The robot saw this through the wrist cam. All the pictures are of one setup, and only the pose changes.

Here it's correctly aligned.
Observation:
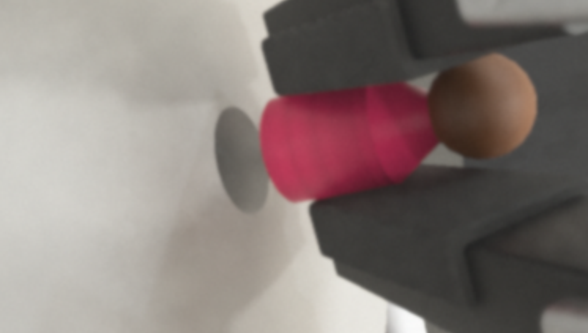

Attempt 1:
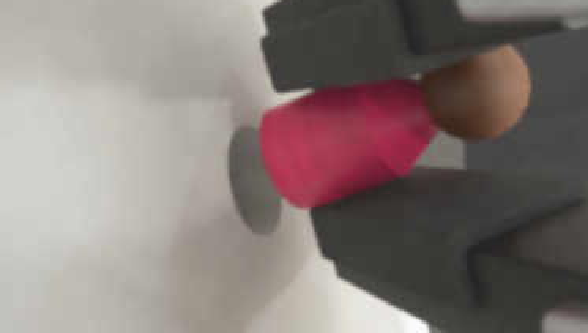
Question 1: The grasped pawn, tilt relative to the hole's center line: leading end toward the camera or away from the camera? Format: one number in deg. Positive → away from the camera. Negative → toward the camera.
2
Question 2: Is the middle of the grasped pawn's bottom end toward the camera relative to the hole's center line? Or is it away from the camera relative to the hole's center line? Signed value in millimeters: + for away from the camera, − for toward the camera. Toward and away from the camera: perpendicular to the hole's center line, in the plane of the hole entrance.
2
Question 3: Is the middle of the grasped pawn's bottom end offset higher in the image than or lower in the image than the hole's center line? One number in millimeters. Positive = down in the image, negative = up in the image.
-2
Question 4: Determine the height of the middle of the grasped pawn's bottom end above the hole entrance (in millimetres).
4 mm

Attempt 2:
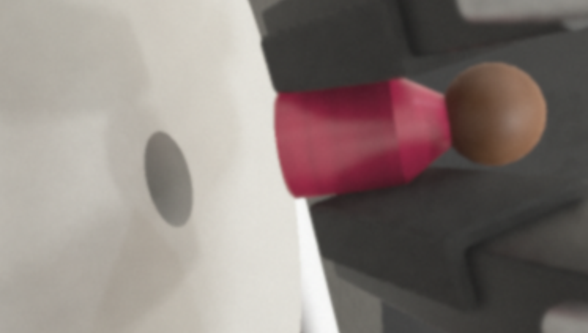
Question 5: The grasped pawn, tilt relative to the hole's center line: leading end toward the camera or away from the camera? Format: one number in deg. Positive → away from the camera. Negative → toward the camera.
-7
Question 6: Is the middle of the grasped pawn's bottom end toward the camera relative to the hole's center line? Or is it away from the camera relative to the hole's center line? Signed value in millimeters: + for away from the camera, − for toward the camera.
-11
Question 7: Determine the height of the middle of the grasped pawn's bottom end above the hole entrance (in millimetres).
22 mm

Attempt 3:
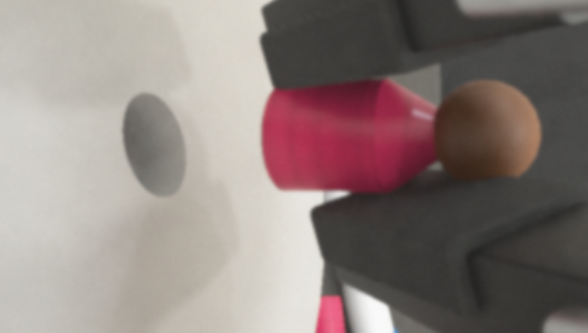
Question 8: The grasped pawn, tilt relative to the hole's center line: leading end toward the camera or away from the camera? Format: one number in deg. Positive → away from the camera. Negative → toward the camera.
-2
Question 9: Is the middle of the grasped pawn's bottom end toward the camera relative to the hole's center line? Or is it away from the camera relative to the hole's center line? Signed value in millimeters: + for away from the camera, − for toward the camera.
1
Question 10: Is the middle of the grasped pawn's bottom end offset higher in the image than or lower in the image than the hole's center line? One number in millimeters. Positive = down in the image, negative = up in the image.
3
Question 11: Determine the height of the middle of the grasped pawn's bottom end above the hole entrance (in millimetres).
18 mm

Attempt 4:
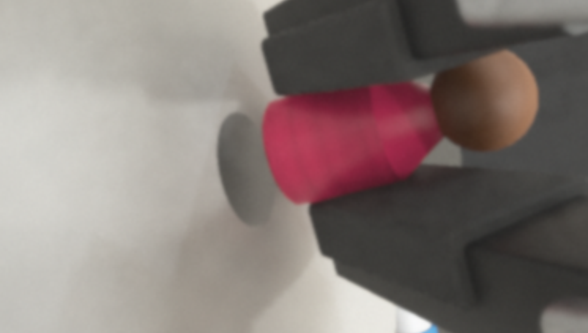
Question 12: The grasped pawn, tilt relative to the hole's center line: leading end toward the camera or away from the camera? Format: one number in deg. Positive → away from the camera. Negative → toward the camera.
-4
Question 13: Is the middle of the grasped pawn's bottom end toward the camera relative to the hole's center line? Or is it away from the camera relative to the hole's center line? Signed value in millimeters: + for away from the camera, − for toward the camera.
5
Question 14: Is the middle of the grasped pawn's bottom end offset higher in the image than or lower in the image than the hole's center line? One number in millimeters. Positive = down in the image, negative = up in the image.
-1
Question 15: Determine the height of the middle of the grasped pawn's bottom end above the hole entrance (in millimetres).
3 mm

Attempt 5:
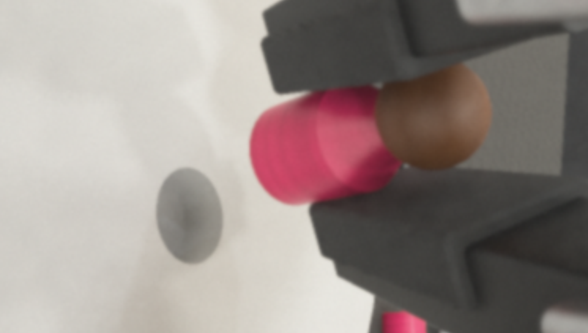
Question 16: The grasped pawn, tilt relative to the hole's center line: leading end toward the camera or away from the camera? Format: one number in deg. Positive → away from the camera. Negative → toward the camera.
17
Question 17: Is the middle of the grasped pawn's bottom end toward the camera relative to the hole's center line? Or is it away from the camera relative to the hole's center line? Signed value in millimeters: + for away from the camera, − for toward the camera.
-1
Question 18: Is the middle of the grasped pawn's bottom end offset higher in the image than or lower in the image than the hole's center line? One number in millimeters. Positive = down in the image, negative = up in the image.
-6
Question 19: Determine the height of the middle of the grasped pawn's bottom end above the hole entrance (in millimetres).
20 mm

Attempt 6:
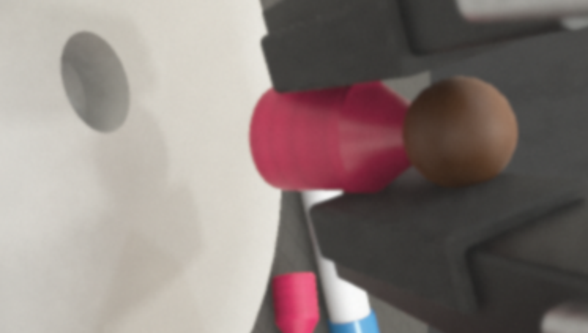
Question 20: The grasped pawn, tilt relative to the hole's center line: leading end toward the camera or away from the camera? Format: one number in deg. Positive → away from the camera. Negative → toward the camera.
17
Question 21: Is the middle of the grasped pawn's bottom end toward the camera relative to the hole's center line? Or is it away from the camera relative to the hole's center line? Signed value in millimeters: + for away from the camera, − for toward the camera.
3
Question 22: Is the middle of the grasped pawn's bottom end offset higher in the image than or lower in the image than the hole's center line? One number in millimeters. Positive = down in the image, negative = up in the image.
14
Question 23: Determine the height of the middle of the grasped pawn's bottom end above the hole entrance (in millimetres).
24 mm

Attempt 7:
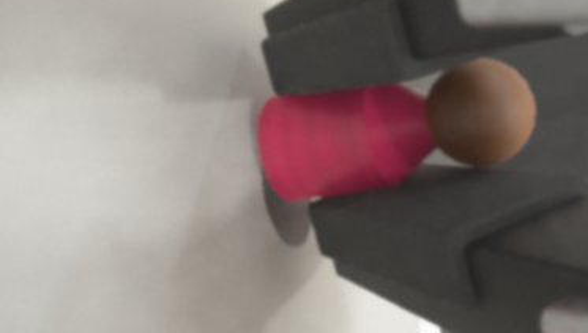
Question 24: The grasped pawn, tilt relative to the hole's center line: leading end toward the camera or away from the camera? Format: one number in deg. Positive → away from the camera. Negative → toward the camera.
2
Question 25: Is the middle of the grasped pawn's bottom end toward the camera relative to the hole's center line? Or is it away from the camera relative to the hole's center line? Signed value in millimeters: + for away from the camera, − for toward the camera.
-1
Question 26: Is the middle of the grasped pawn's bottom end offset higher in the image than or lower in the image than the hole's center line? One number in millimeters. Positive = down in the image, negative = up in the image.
-6
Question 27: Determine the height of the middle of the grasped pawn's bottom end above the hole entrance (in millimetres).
1 mm
